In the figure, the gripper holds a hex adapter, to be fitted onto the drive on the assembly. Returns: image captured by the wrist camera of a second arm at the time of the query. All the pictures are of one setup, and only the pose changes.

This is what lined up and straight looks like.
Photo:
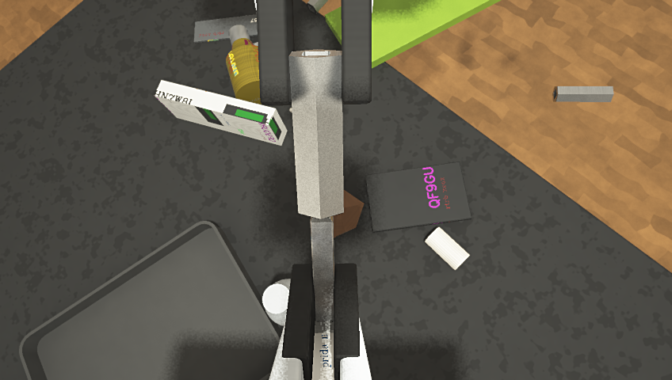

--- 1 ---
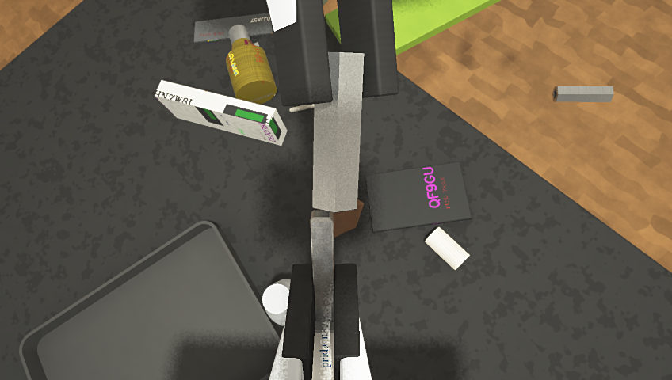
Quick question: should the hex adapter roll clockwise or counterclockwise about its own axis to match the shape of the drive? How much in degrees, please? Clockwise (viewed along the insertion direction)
Clockwise, 1°
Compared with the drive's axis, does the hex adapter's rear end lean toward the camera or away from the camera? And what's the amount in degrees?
Away, 9°
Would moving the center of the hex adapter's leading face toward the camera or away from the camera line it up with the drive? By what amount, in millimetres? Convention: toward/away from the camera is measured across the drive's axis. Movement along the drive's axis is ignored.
Toward, 2.7 mm
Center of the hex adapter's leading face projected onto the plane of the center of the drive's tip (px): (334, 208)

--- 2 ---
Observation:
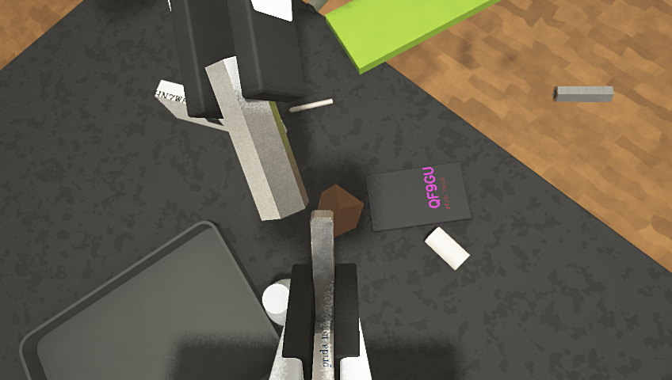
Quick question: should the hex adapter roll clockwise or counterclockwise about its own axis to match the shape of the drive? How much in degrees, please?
Counterclockwise, 2°
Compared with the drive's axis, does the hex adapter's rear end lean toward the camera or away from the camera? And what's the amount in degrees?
Away, 13°
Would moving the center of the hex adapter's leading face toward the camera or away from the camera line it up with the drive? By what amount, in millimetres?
Away, 2.1 mm
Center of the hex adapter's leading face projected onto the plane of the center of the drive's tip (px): (286, 219)

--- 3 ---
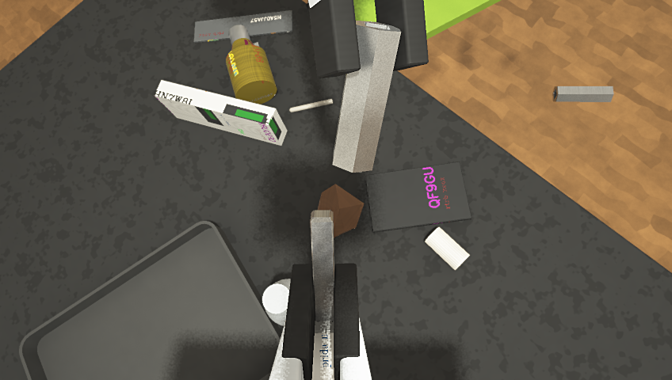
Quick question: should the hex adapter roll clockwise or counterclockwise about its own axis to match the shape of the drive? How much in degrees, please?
0°
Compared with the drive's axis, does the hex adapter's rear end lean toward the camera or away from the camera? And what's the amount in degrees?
Toward, 4°
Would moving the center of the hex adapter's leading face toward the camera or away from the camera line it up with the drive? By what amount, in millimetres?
Toward, 20.3 mm
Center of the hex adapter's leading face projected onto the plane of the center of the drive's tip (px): (352, 183)

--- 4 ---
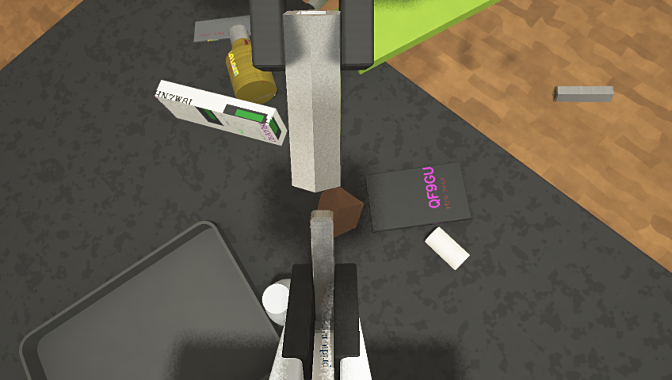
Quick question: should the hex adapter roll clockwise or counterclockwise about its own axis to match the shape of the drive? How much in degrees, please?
Counterclockwise, 2°
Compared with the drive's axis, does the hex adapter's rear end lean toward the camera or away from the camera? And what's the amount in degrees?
Toward, 2°
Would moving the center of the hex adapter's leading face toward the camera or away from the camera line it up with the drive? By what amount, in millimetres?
Away, 2.8 mm
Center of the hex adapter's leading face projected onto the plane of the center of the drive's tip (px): (318, 218)

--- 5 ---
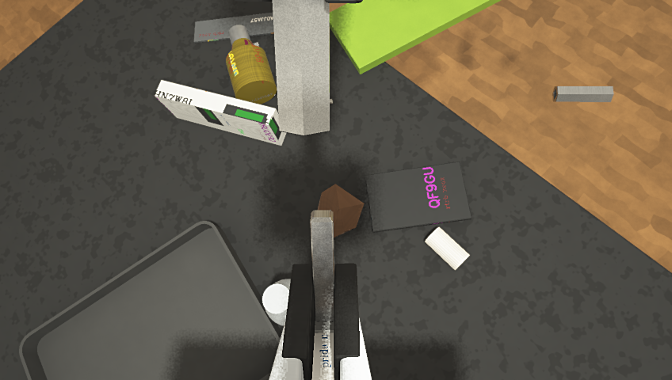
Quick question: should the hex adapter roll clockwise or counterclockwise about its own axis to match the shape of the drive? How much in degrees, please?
Clockwise, 1°
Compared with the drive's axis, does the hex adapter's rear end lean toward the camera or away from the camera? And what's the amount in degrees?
Toward, 1°
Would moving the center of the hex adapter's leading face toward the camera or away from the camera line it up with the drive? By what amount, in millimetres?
Away, 1.5 mm
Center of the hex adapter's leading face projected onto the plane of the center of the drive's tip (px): (309, 216)

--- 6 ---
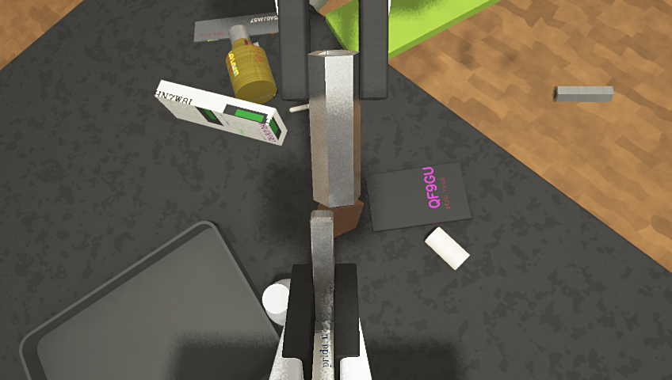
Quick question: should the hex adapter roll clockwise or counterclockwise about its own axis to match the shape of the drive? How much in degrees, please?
Counterclockwise, 18°
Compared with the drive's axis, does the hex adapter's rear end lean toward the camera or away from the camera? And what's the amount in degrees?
Away, 1°
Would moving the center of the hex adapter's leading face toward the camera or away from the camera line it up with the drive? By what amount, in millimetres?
Toward, 8.5 mm
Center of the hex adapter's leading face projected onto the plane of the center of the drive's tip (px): (337, 200)

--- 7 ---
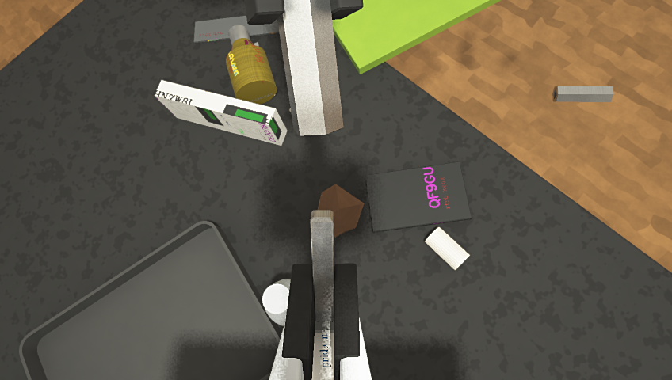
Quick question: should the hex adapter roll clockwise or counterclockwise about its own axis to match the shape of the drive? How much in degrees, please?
Clockwise, 19°
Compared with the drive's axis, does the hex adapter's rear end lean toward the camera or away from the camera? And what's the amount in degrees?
Away, 3°
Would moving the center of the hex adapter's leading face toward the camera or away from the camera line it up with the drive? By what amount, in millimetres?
Toward, 8.6 mm
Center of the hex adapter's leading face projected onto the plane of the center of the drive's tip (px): (321, 200)
